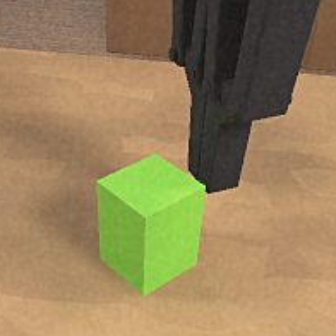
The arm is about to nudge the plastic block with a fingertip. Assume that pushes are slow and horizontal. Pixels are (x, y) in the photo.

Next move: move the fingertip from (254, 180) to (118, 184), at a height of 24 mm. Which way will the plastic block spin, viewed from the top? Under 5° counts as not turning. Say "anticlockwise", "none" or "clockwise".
anticlockwise
